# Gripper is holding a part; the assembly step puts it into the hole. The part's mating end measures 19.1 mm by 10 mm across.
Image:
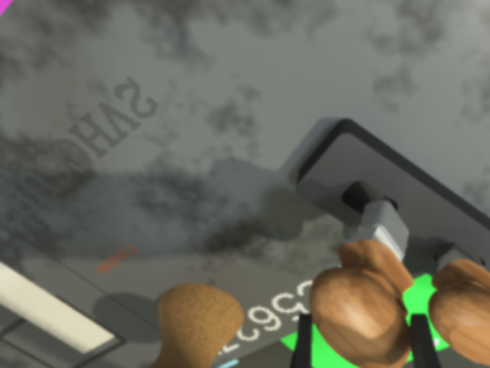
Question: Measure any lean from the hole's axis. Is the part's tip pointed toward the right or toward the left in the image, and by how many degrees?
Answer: Toward the right, 15°
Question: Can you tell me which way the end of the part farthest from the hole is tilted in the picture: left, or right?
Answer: Left
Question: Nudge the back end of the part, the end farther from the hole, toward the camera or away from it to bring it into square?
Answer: Toward the camera
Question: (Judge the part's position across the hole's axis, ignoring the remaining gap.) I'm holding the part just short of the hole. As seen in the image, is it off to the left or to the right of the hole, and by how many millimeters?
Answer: To the right, 5.8 mm
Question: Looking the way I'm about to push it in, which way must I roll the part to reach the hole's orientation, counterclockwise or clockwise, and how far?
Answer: Counterclockwise, 23°.
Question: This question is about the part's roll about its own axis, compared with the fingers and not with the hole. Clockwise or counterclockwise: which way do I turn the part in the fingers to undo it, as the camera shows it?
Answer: clockwise
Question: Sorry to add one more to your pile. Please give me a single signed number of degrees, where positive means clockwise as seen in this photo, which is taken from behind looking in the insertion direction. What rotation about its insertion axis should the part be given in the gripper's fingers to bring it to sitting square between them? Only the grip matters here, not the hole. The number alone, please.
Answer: 33
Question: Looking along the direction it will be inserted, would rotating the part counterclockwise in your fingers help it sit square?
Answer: No
